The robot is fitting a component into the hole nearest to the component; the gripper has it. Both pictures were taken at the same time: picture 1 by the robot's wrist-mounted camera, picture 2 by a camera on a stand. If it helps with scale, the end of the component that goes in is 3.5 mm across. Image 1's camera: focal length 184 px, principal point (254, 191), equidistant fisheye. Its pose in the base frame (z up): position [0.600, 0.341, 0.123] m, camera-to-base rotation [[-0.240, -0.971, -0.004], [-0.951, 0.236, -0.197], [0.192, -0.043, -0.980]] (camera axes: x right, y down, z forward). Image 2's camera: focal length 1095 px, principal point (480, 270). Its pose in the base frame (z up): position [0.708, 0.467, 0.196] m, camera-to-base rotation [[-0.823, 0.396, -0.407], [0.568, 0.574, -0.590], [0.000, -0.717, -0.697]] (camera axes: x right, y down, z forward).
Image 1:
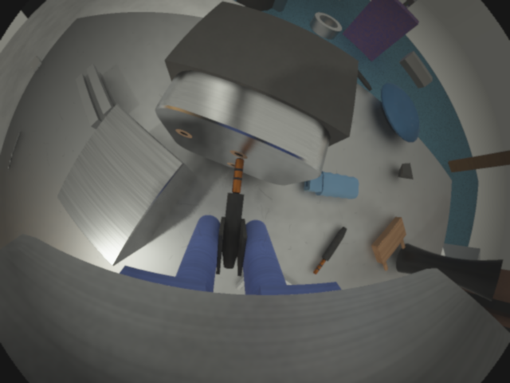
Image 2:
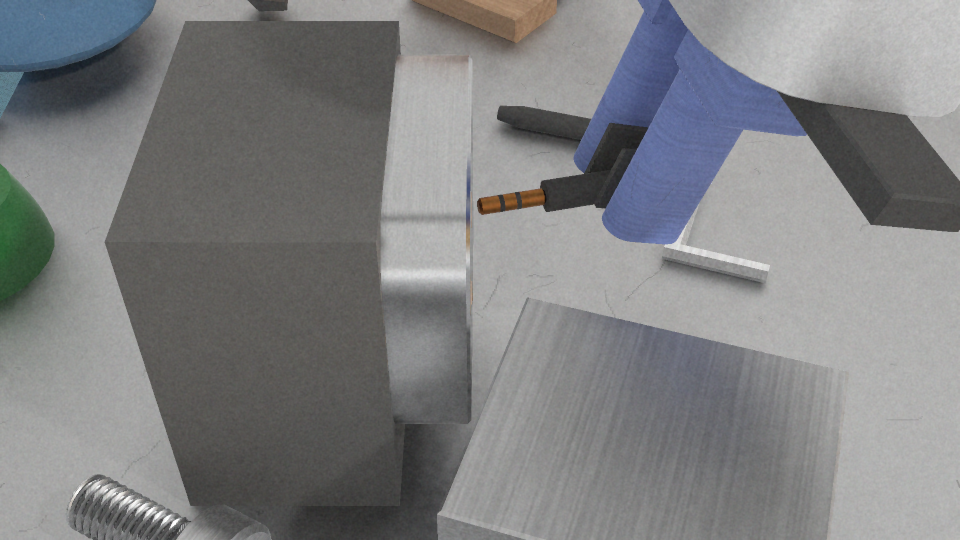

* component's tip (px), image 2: (478, 206)
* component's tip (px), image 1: (240, 158)
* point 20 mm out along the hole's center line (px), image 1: (220, 201)
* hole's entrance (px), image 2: (471, 209)
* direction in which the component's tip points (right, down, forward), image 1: [0.11, -0.99, 0.06]
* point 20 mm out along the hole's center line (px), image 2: (571, 209)
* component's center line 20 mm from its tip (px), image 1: (234, 208)
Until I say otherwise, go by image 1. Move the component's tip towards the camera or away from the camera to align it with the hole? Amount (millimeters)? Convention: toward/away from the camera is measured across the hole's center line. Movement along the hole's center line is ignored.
0 mm
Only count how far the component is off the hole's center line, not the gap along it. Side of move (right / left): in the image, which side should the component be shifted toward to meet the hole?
Left
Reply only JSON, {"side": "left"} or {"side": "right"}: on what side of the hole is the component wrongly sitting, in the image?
{"side": "right"}
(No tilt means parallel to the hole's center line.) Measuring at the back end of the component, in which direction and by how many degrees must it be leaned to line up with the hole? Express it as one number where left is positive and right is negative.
+14.3°
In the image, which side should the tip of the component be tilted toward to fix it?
Right
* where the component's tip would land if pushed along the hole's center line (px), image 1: (241, 155)
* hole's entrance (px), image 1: (238, 154)
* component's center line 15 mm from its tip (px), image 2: (549, 195)
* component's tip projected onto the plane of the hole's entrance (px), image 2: (471, 206)
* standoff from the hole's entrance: 1 mm
